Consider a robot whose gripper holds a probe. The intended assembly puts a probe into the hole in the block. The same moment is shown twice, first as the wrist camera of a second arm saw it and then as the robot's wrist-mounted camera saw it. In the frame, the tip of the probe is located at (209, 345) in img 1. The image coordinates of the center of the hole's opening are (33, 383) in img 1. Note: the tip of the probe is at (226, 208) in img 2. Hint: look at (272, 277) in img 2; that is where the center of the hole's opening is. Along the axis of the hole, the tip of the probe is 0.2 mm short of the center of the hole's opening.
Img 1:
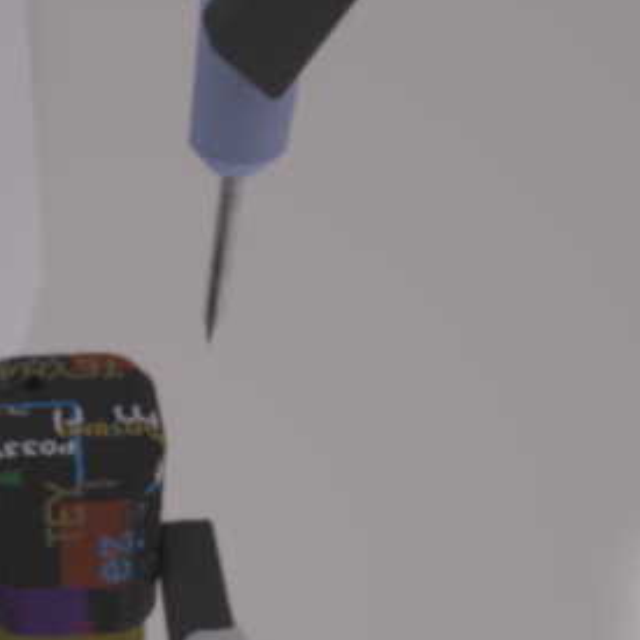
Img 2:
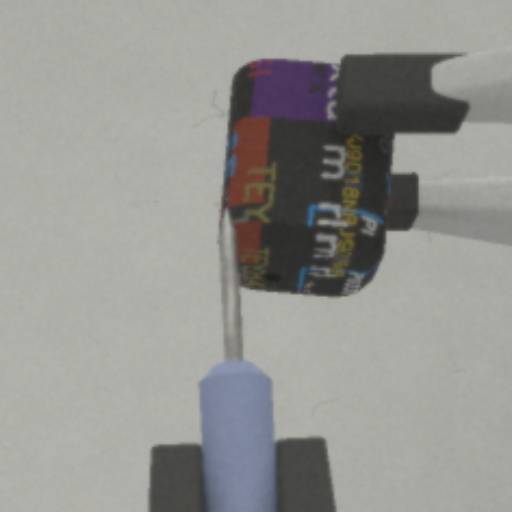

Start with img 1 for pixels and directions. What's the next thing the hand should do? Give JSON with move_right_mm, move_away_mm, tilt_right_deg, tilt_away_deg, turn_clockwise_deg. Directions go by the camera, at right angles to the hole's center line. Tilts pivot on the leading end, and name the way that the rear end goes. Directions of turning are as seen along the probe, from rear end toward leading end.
{"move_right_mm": -19.5, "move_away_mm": -8.2, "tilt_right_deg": -1, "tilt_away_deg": 8, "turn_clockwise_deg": 0}
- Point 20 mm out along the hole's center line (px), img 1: (17, 181)
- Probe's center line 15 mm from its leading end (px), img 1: (227, 213)
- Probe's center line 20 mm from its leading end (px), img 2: (234, 369)
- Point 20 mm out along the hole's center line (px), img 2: (261, 408)
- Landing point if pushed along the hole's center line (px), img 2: (226, 207)
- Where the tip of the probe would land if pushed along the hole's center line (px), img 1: (209, 346)
